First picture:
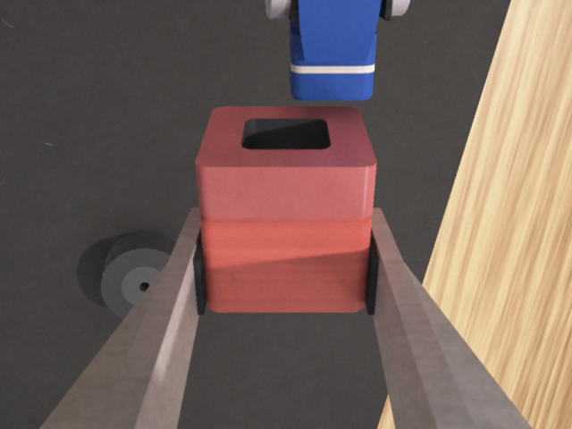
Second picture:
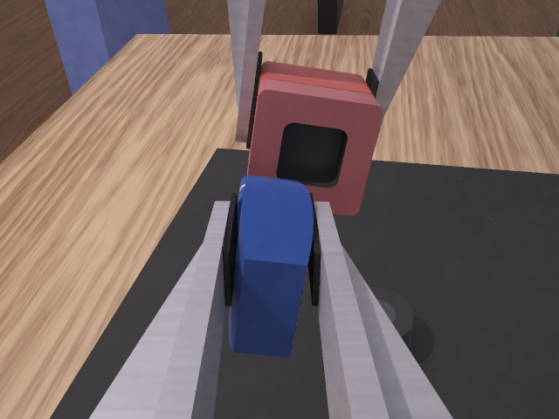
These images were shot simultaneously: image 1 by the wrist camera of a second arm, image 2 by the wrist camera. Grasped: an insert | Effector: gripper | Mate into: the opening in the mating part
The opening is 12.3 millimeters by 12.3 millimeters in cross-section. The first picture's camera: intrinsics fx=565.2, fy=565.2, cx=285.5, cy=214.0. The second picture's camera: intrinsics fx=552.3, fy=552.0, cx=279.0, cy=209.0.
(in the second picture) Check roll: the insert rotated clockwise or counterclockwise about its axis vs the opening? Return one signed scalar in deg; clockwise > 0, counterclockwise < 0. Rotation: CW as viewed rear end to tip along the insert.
-1
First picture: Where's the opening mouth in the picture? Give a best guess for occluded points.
(286, 132)
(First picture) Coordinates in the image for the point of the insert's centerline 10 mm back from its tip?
(331, 22)
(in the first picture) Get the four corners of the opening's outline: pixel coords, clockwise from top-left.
(245, 118), (326, 118), (331, 149), (240, 149)
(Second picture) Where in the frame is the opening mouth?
(311, 156)
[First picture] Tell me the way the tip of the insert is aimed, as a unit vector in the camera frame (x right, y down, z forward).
[0.00, 0.87, 0.49]
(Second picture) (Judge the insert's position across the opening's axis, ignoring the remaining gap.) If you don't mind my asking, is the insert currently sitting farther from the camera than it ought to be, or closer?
farther
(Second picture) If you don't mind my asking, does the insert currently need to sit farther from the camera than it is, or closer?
closer
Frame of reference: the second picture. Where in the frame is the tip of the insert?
(269, 204)
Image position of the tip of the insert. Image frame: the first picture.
(329, 88)
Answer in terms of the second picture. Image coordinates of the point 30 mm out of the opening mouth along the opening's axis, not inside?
(324, 234)
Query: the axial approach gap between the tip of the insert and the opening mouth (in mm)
3 mm
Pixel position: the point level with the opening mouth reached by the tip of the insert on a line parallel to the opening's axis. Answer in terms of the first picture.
(328, 110)
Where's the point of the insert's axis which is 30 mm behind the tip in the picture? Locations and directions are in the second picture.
(268, 298)
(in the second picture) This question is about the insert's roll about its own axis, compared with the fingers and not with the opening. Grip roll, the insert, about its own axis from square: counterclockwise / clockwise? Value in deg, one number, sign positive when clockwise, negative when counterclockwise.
7
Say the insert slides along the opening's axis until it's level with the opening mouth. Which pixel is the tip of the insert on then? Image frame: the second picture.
(269, 197)
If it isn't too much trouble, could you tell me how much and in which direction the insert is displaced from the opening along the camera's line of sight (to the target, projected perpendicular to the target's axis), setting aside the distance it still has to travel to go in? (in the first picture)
10 mm away from the camera
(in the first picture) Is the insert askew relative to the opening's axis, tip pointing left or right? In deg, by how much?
0 degrees
